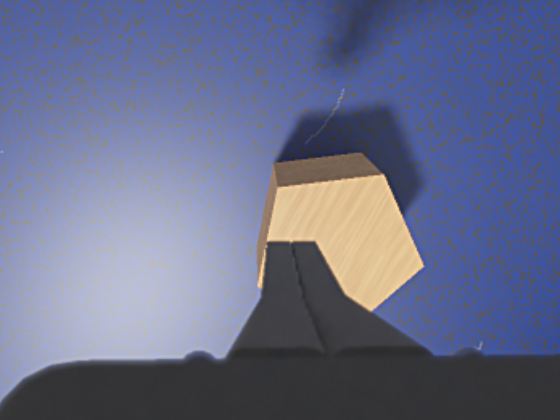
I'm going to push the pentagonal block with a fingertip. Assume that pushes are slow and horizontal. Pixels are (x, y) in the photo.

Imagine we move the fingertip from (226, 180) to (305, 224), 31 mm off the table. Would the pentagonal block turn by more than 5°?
No
